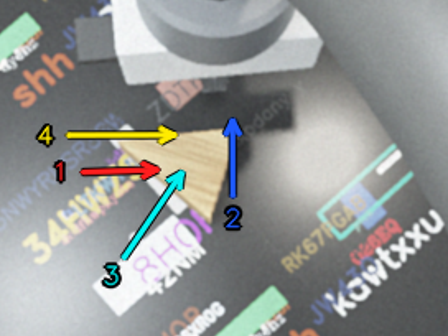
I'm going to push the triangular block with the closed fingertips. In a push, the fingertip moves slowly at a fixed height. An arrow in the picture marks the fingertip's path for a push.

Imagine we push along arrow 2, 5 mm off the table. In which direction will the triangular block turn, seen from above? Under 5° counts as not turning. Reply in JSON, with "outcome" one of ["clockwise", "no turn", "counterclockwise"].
{"outcome": "counterclockwise"}
